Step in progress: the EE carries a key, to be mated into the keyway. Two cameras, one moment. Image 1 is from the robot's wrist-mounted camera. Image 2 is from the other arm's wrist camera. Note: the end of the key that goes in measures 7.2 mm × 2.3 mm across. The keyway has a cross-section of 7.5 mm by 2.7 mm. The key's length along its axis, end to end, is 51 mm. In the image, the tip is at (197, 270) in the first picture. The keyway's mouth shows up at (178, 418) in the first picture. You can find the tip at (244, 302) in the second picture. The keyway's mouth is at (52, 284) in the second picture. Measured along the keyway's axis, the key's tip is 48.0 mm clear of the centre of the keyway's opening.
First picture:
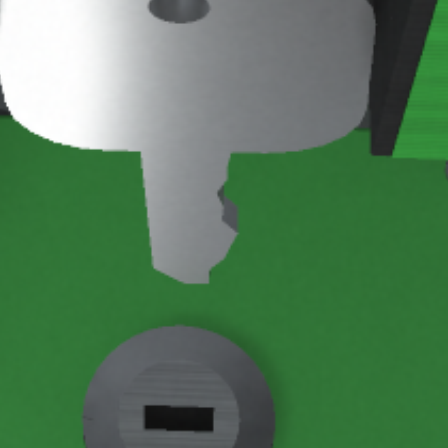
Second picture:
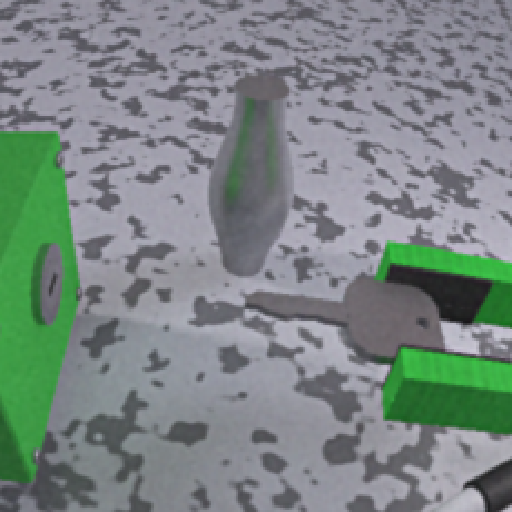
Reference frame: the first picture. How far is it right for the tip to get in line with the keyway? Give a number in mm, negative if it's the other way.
-0.9
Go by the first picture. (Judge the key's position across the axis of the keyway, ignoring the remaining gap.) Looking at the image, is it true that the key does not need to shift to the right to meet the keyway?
Yes
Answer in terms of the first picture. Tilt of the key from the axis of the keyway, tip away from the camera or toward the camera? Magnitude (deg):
Toward, 4°
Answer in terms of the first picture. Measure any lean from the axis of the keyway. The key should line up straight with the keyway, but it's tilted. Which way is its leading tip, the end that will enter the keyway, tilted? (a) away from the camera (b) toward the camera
b
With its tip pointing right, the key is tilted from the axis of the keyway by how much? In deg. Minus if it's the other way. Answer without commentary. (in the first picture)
+3
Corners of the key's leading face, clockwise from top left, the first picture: (185, 257), (210, 258), (209, 283), (184, 283)
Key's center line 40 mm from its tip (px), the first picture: (182, 31)
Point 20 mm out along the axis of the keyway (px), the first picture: (181, 364)
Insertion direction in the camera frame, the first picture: [0.01, 0.45, 0.89]
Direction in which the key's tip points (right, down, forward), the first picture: [0.05, 0.51, 0.86]
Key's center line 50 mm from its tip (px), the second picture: (434, 329)
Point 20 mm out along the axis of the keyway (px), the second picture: (131, 289)
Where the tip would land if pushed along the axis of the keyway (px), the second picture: (51, 286)
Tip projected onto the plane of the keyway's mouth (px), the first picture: (187, 419)
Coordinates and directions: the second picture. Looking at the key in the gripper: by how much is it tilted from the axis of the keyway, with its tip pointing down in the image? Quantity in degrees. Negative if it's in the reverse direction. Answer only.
-1
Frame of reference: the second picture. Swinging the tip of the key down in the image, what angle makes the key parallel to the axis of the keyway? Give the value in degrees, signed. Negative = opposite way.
+1
